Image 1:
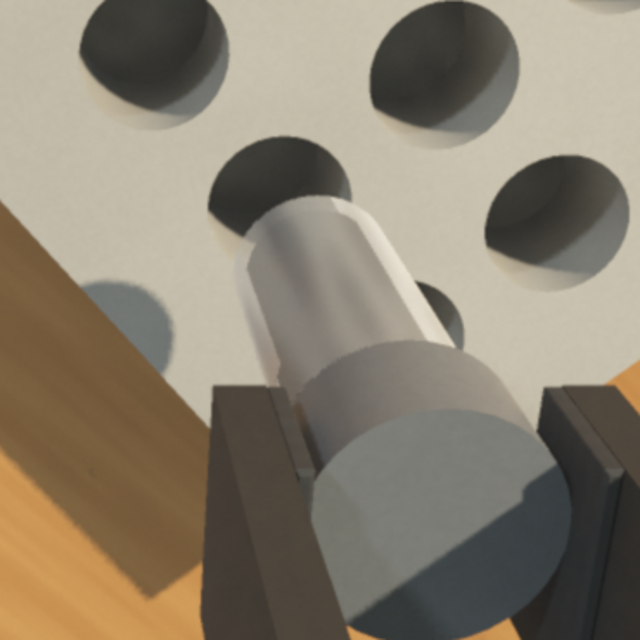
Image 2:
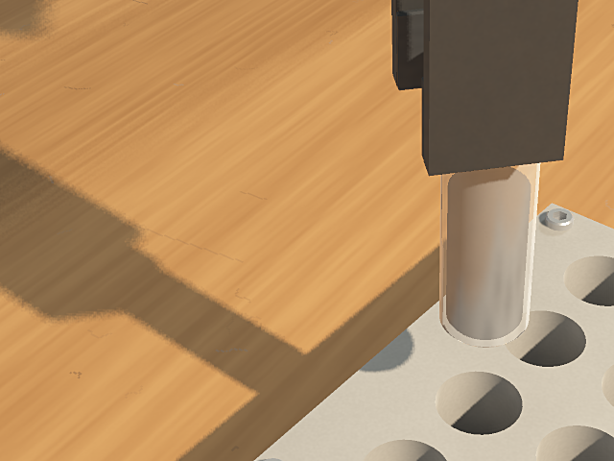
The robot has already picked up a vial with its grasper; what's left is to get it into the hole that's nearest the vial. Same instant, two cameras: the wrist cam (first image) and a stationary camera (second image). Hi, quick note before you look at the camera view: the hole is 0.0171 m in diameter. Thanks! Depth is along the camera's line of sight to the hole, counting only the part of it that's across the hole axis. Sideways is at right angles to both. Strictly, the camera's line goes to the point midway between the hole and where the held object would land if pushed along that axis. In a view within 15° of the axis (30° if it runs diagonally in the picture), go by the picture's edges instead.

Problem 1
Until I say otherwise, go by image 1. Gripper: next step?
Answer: It's lined up and straight, so push it straight in.
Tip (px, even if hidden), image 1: (310, 268)
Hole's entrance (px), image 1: (279, 206)
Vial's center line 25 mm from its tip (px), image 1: (355, 364)
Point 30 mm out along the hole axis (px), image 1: (323, 299)
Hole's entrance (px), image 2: (478, 402)
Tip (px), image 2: (483, 319)
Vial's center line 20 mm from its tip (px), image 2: (487, 235)
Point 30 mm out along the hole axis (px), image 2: (483, 286)
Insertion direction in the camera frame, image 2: [0.06, 0.79, 0.61]
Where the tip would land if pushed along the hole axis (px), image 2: (480, 402)
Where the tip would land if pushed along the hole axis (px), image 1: (279, 204)
